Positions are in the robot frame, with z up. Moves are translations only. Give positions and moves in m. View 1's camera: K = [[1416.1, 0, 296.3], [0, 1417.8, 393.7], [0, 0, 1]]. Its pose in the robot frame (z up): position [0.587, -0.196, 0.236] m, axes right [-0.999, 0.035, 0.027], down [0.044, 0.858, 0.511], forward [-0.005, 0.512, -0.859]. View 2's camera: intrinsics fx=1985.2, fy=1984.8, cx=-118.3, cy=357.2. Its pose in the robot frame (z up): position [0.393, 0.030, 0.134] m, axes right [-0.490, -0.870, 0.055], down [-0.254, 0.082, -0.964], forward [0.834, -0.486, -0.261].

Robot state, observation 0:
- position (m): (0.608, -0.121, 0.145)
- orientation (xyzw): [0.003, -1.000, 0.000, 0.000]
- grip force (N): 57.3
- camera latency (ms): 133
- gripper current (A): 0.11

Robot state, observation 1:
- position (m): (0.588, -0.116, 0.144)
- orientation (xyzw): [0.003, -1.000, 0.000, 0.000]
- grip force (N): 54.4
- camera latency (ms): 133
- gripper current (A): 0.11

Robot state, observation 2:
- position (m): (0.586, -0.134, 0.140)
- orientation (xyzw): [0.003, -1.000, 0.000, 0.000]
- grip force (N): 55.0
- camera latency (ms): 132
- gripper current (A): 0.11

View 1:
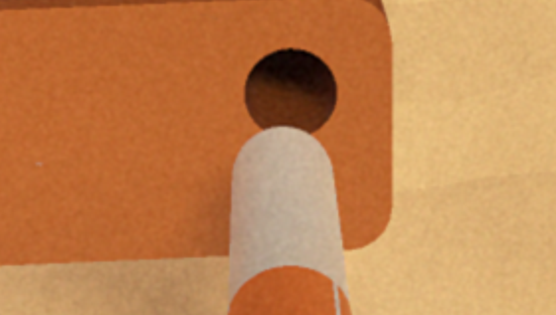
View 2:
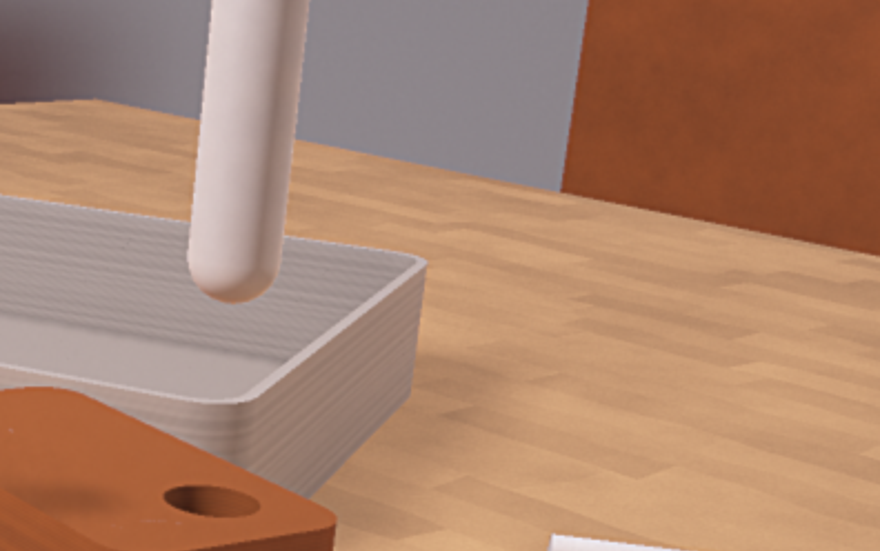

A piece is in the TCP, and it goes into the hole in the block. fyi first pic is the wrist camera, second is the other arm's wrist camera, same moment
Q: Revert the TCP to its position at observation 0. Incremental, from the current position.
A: (0.022, 0.013, 0.005)
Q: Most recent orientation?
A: [0.003, -1.000, 0.000, 0.000]
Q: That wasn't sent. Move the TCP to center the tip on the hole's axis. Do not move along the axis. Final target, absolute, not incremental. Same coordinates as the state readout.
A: (0.584, -0.133, 0.140)
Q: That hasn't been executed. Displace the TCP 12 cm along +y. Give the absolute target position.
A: (0.586, -0.014, 0.140)
